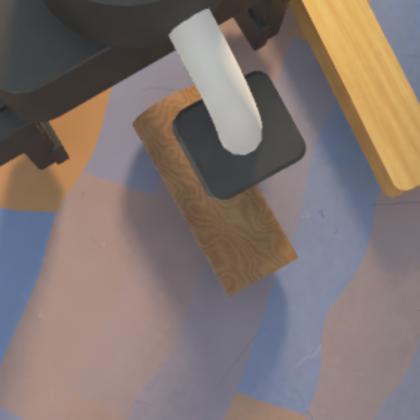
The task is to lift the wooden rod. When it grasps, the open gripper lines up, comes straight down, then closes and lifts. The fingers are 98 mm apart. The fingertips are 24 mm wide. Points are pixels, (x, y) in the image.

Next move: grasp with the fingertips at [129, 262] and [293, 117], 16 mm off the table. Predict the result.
It's held firmly, and lifts cleanly.
